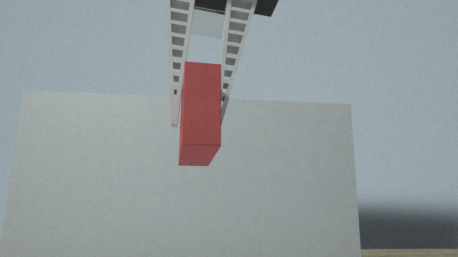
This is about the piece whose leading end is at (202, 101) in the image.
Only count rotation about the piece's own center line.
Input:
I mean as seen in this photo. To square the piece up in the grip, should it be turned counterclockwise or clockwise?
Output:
Clockwise
